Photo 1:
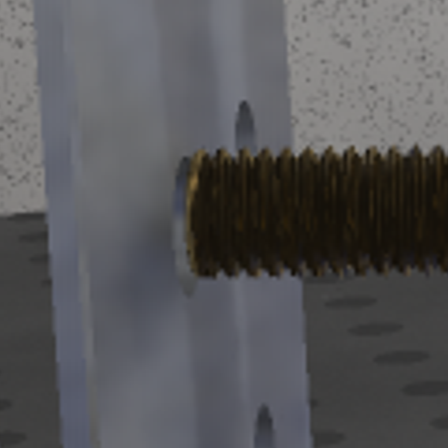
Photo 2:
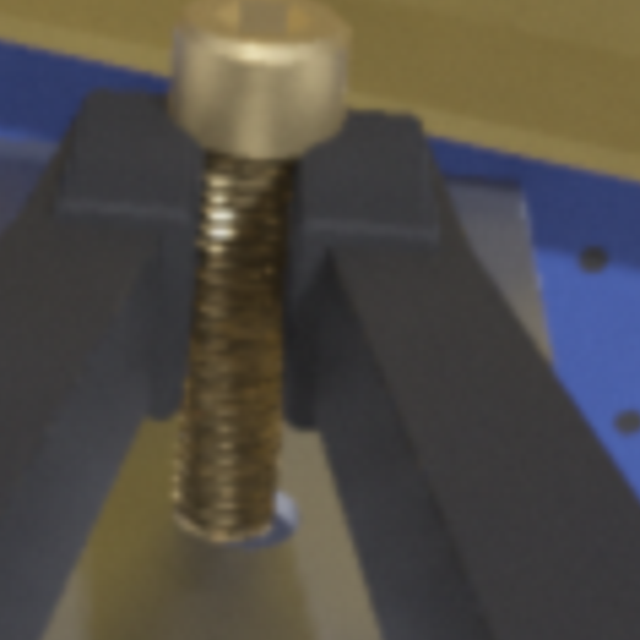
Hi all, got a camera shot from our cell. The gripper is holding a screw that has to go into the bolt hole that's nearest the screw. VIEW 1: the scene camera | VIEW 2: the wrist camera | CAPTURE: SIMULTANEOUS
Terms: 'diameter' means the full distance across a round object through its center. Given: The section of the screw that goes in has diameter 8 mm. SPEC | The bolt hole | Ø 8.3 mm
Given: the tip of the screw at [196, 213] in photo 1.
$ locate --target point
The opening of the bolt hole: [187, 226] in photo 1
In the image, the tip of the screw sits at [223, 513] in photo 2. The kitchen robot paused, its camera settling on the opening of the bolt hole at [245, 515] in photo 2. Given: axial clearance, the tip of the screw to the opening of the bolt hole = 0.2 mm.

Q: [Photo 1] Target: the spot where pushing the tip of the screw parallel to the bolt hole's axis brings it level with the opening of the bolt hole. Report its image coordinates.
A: [192, 214]
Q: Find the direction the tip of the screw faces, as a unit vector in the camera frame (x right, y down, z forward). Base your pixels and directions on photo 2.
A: [-0.07, 0.95, 0.31]
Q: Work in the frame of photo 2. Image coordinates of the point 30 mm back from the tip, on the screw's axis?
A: [252, 147]
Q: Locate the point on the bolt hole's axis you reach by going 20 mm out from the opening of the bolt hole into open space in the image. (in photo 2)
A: [264, 279]
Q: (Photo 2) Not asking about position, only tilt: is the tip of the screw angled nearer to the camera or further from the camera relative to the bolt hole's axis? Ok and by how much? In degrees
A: nearer, 1.4°
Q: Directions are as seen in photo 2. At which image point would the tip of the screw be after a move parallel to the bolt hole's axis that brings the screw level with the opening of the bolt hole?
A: [223, 516]
